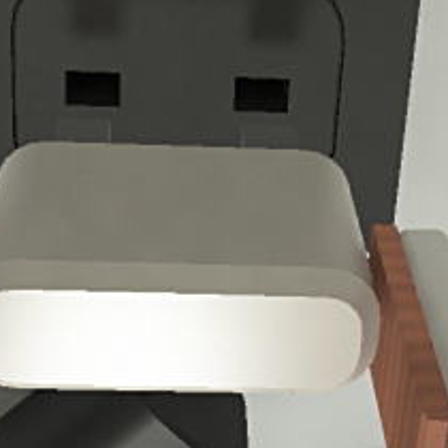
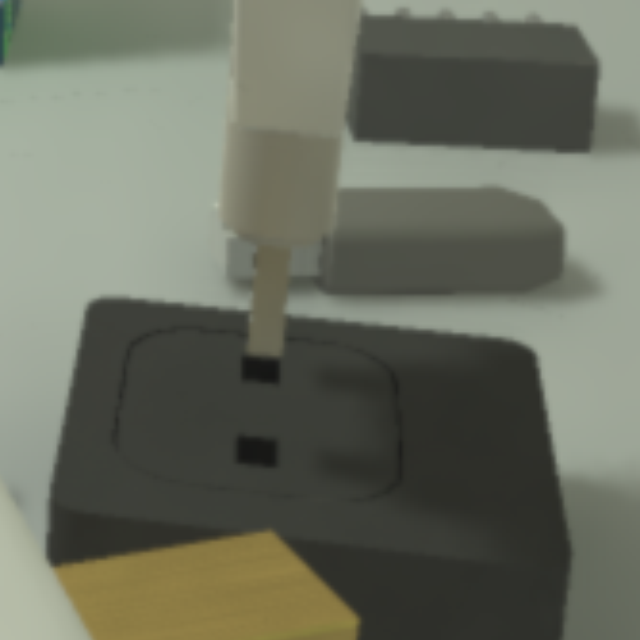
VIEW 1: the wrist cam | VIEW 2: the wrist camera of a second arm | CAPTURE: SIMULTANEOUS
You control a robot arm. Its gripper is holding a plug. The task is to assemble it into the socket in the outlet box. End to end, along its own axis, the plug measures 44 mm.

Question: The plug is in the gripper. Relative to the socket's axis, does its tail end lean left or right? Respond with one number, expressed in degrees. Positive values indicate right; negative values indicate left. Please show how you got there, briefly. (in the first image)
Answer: Tip at (176, 135)
30 mm back along its center line: (172, 260)
If it were straight, that would be at (172, 261)
The difference has a component of 0.3 px right
At about 10.19 px/mm, that's 0.3 / 10.19 = 0.0 mm
Its tail end leans asin(0.0 / 30) = 0° that way
Answer: 0
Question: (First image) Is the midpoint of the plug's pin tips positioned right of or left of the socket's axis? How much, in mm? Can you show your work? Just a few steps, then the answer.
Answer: Tip at (176, 135), socket at (177, 92)
Gap along the axis ≈ 13.8 mm
Pushed straight in, it lands at (177, 92)
Its miss has a component of 0.2 px right
Scale that way ≈ 7.67 px/mm
Offset = 0.2 / 7.67 = 0.0 mm
Answer: 0.0 mm
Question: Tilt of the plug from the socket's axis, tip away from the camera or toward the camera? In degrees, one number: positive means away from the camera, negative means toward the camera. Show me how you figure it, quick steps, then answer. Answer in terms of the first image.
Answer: If it were straight, the plug would be seen about 24° from end-on
It's seen about 24° from end-on
Its tail end leans 24 - 24 = 0°
Answer: 0
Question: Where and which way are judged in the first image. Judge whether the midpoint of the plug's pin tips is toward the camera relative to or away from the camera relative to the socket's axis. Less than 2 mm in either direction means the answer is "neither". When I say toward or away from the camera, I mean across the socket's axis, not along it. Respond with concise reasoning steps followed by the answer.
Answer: The first image: tip at (176, 135), socket at (177, 92)
The second image: tip at (266, 307), socket at (258, 409)
Let g be the gap along the axis, d the offset away from the first image's camera, and s the offset to the right in the first image
s ≈ 0.0 mm
In the first image it looks 5.3 mm out along the axis: 0.38 g + 0.92 d = 5.3
In the second image it looks 12.3 mm out along the axis: 0.89 g - 0.01 d - 0.45 s = 12.3
Solving: g = 13.8 mm, d = 0.1 mm
Answer: neither
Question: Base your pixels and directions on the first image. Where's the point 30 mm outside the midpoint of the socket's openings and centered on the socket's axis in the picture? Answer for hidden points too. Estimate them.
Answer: (174, 197)
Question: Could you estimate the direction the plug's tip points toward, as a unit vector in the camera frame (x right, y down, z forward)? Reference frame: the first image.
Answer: [-0.06, -0.41, 0.91]
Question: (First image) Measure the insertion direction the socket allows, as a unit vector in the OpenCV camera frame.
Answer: [-0.05, -0.42, 0.91]
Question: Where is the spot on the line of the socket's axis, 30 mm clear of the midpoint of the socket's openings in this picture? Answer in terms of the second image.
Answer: (276, 185)
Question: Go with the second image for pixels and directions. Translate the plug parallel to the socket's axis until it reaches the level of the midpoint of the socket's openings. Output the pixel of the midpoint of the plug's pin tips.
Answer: (258, 409)
